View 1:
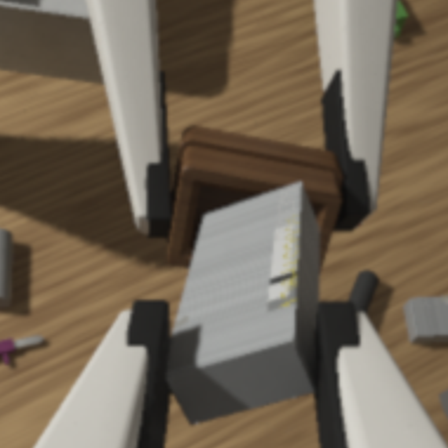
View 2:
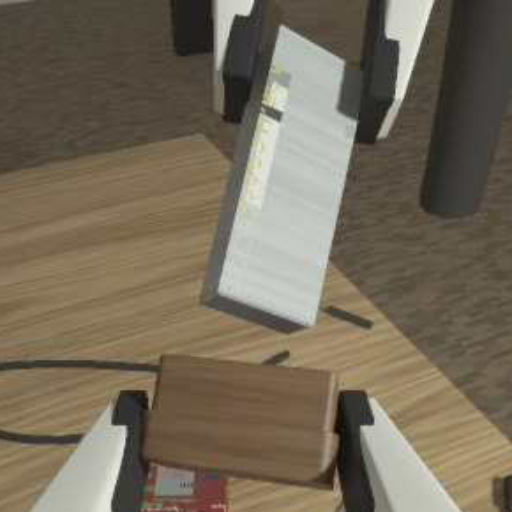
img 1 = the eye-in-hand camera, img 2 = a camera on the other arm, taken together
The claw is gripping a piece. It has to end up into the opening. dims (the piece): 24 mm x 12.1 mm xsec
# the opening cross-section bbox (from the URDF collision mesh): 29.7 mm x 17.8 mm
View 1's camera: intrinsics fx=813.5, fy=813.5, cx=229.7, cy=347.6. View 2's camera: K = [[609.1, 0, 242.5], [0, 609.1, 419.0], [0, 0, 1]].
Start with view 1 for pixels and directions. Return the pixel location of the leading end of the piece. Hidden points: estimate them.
(261, 220)

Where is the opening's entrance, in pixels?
(252, 231)

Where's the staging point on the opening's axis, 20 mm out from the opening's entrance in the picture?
(252, 270)

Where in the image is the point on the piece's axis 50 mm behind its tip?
(245, 338)

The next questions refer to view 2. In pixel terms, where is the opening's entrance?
(254, 376)

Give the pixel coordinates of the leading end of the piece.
(255, 316)

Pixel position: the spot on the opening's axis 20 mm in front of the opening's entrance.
(266, 296)

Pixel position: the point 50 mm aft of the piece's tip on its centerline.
(300, 116)

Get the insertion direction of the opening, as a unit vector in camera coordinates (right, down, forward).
[-0.14, 0.98, -0.14]

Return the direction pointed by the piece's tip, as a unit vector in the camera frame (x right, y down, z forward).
[-0.22, 0.97, -0.12]

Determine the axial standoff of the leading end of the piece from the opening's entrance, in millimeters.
11.9 mm

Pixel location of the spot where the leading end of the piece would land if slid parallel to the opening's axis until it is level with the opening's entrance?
(247, 366)

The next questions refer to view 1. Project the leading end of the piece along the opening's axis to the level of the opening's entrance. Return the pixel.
(261, 198)

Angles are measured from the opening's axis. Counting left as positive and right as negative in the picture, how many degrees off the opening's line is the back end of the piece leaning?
4°

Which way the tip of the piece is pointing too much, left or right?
It points too much to the right.

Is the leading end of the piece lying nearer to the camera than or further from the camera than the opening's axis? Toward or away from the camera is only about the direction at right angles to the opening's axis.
nearer

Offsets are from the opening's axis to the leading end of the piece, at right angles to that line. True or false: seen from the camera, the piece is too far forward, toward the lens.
True

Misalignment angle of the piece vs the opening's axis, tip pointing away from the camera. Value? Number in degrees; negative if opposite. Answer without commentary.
+1

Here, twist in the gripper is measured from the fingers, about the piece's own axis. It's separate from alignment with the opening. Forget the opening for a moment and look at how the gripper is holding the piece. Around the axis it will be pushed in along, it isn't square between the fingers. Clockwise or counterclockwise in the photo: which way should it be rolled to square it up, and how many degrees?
clockwise, 22 degrees

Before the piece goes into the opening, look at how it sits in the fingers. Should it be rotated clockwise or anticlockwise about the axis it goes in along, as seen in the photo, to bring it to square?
It should be rotated clockwise.

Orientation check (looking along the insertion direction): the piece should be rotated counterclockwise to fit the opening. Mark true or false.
False

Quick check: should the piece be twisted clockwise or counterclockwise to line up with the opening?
clockwise
